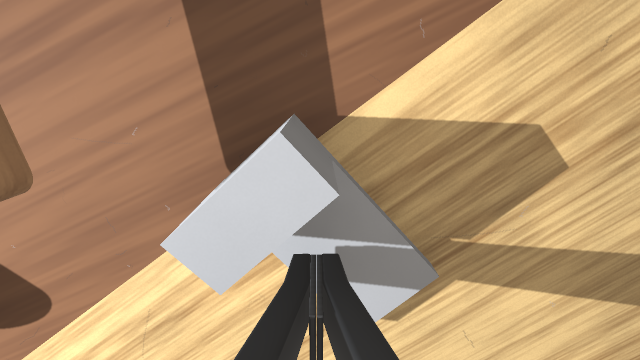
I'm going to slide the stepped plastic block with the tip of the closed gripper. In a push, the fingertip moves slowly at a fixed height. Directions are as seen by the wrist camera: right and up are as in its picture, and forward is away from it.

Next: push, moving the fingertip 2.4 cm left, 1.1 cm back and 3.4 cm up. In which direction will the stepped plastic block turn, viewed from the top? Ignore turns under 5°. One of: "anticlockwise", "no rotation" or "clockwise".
clockwise

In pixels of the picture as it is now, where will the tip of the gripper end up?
(249, 189)

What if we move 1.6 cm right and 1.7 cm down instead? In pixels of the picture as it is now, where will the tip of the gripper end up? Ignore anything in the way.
(356, 314)
